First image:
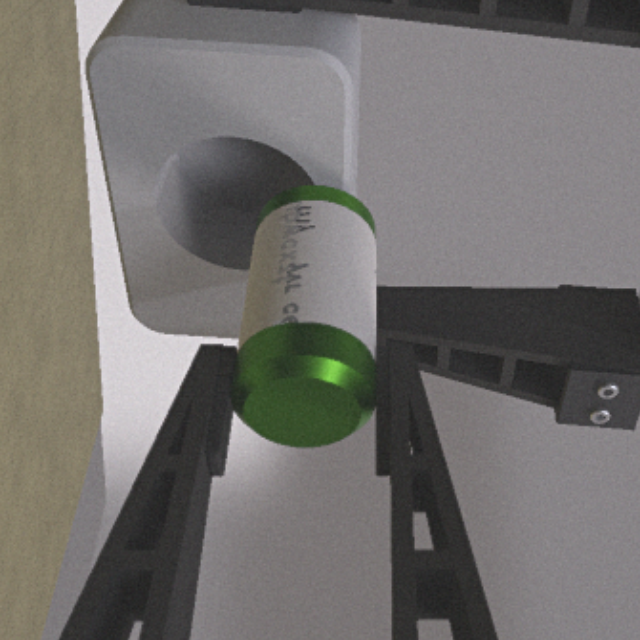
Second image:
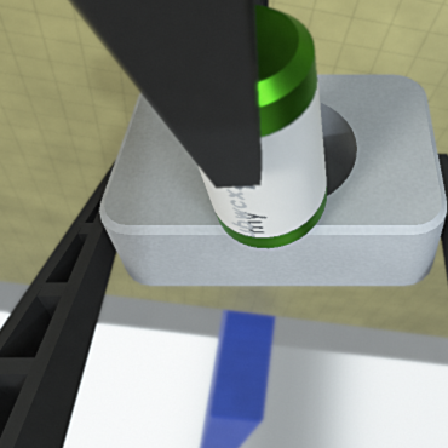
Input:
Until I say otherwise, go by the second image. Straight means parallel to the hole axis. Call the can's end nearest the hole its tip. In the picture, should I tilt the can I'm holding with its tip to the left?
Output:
Yes
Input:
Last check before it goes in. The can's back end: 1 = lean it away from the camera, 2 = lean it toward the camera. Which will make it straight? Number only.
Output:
1
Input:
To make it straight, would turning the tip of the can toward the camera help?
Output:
Yes
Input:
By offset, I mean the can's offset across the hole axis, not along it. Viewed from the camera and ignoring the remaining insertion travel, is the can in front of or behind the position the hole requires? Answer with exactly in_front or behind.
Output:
in_front
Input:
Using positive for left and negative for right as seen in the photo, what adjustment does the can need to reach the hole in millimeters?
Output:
-3.5 mm
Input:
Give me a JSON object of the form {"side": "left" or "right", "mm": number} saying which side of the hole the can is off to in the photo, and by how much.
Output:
{"side": "left", "mm": 3.5}
